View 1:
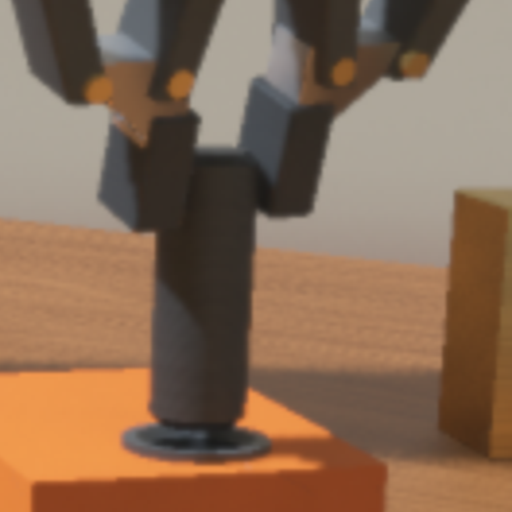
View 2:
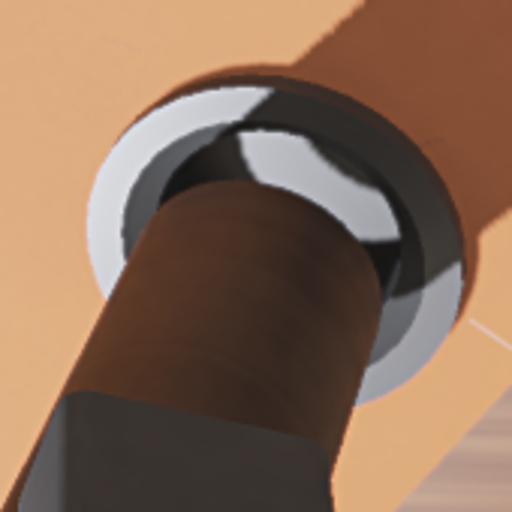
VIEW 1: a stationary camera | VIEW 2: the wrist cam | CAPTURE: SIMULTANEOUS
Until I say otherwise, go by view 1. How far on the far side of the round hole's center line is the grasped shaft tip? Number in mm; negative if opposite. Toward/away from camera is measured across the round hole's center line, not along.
0.1
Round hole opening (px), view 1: (196, 437)
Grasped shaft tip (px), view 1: (196, 423)
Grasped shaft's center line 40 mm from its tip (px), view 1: (207, 192)
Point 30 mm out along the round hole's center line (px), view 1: (204, 265)
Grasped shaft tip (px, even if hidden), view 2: (261, 274)
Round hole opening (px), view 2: (270, 256)
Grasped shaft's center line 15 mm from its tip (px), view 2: (208, 405)
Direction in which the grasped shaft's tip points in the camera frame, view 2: [0.28, -0.43, 0.86]
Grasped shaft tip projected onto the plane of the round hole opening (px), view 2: (269, 256)
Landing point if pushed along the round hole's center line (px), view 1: (196, 437)
